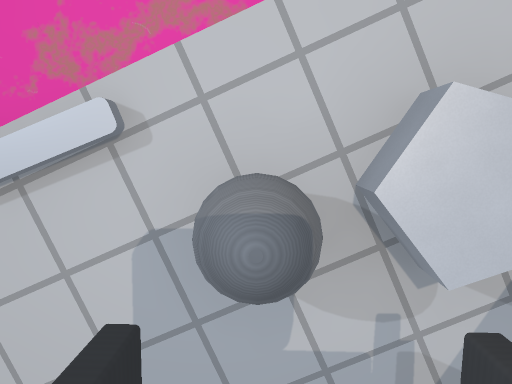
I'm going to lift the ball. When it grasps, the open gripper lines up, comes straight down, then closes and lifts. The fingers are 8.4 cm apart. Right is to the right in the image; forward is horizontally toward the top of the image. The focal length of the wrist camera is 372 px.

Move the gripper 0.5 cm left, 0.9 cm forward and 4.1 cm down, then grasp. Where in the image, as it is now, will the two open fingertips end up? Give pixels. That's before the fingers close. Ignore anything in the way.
(162, 275) and (389, 280)

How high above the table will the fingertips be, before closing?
2.9 cm

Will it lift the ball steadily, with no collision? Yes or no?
Yes

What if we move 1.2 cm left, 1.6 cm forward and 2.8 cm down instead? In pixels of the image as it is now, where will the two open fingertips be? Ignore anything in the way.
(132, 267) and (383, 272)

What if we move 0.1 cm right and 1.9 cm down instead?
(165, 326) and (433, 333)
